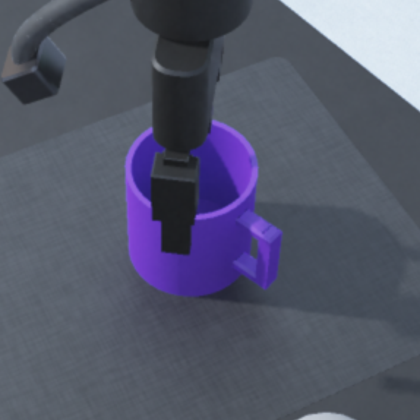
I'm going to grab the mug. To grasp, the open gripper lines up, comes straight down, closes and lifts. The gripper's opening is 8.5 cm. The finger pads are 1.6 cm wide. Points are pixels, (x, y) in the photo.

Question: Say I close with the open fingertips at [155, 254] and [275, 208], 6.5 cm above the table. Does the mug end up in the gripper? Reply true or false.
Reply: true
